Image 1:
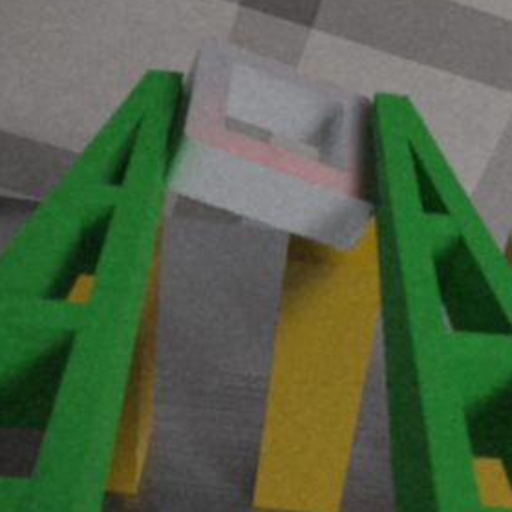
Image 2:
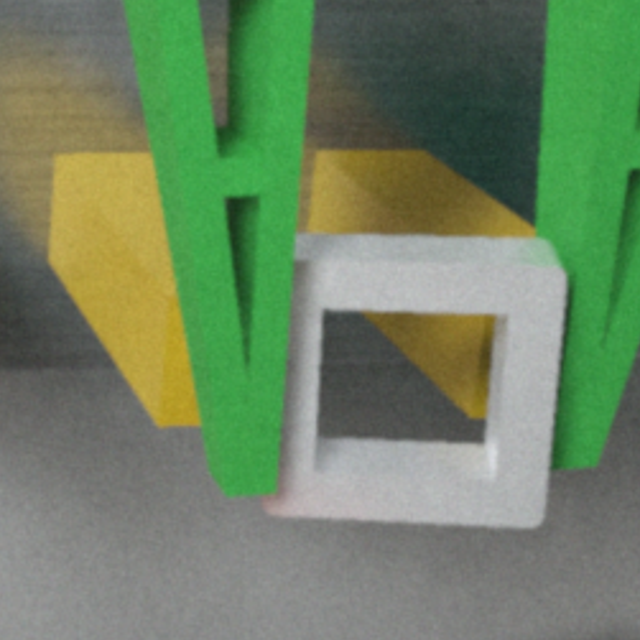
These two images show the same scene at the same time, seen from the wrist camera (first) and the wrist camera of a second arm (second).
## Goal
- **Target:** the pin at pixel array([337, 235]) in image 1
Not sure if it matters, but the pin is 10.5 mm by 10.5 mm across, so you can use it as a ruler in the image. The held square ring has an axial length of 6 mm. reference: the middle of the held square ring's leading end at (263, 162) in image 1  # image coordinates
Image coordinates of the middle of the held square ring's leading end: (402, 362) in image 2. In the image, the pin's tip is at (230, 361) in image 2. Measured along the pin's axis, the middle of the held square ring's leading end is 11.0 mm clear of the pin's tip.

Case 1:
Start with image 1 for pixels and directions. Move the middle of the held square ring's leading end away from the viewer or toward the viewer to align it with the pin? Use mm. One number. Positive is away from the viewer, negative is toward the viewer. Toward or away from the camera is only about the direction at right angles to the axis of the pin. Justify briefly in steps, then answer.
Image 1: leading end at (263, 162), pin at (337, 235)
Image 2: leading end at (402, 362), pin at (230, 361)
Let g be the gap along the axis, d the offset away from image 1's camera, and s the offset to the right in image 1
s ≈ -8.7 mm
In image 1 it looks 5.8 mm out along the axis: 0.79 g + 0.62 d + 0.03 s = 5.8
In image 2 it looks 9.3 mm across the axis (right is positive): -0.66 d - 0.75 s = 9.3
Solving: g = 11.0 mm, d = -4.2 mm
=> 4.2
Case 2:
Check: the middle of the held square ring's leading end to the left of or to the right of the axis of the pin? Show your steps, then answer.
Leading end at (263, 162), pin at (337, 235)
Gap along the axis ≈ 11.0 mm
Pushed straight on, it lands at (253, 249)
Its miss has a component of 81.8 px to the left
Scale that way ≈ 9.37 px/mm
Offset = 81.8 / 9.37 = 8.7 mm
=> left
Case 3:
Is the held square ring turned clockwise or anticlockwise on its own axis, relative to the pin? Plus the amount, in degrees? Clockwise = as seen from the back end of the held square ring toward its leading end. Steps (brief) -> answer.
Across its leading end, its midline runs from (172, 130) to (349, 194)
Matched to the pin, that would run from (173, 127) to (349, 197)
So it's rolled about 3° anticlockwise
=> anticlockwise, 3 deg
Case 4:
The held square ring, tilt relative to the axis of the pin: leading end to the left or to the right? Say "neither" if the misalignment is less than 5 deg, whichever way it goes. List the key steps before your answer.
Leading end at (263, 162)
10 mm back along its center line: (304, 83)
If it were straight, that would be at (272, 75)
The difference has a component of 31.8 px to the right
At about 10.61 px/mm, that's 31.8 / 10.61 = 3.0 mm
Its back end leans asin(3.0 / 10) = 17° that way, so its leading end points to the left
=> left
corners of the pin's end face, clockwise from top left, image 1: (293, 200), (385, 211), (386, 272), (286, 260)
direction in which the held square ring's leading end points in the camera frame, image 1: [-0.43, 0.78, 0.45]
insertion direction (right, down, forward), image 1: [-0.14, 0.86, 0.50]
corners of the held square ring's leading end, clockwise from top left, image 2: (271, 231), (555, 238), (531, 491), (260, 478)
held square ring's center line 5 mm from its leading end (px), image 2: (407, 388)
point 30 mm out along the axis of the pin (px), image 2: (372, 537)
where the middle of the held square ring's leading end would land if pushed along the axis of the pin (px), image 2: (348, 309)
